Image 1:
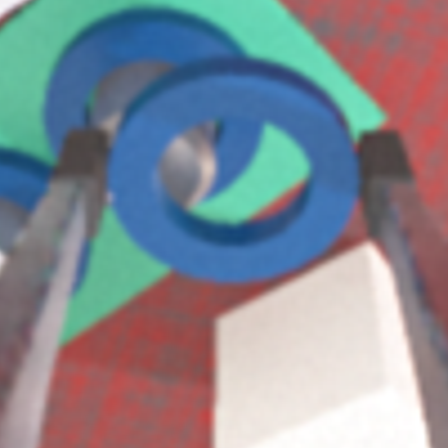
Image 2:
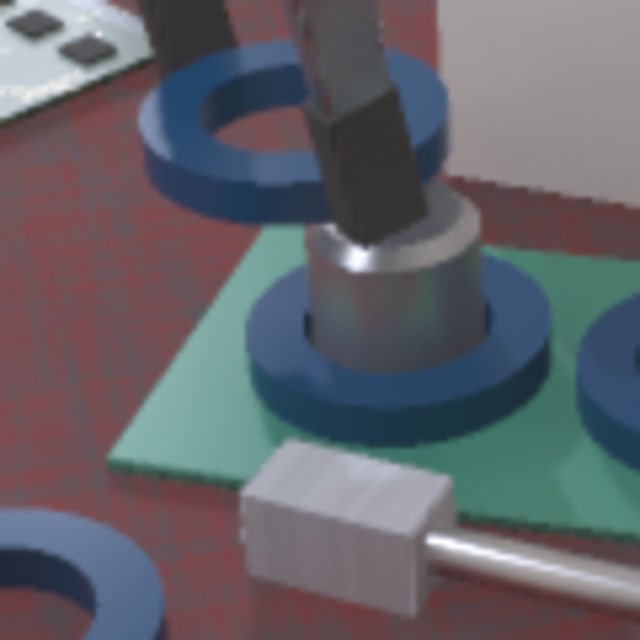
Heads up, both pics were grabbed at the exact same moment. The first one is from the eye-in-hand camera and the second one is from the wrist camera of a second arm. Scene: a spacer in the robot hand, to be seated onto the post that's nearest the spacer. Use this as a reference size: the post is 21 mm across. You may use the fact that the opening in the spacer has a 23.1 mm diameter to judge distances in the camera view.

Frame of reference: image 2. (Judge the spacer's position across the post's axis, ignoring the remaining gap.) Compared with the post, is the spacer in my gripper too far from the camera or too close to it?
It's too far from the camera.
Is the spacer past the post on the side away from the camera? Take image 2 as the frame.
Yes
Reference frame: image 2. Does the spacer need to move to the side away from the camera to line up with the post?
No
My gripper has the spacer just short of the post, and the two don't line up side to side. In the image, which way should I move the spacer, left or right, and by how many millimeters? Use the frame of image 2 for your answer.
Right, 10.6 mm
